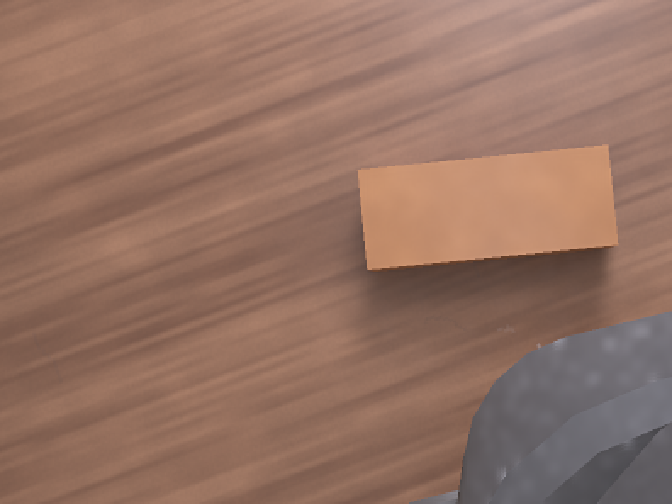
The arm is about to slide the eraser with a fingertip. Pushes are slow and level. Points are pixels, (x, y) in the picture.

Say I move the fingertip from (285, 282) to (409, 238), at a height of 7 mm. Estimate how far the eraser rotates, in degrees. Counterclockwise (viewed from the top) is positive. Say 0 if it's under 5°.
0
